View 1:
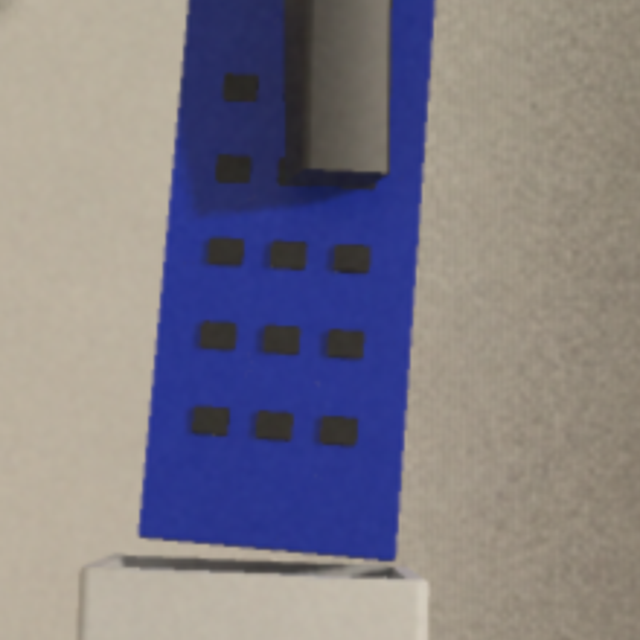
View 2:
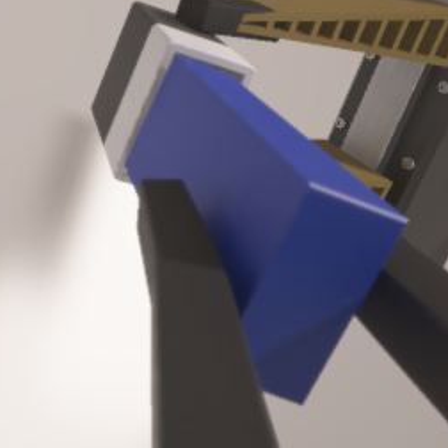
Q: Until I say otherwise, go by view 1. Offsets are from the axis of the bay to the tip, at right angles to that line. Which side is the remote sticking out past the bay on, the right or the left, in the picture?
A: right
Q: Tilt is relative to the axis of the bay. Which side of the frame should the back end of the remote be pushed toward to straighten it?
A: Left
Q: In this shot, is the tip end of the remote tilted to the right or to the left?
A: It's tilted to the left.
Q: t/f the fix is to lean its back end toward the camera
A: true
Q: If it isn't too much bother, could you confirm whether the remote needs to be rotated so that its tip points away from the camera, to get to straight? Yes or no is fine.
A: Yes
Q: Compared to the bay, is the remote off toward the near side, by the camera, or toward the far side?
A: Toward the far side, 3.6 mm.
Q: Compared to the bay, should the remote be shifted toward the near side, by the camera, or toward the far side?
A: Toward the near side, 3.6 mm.
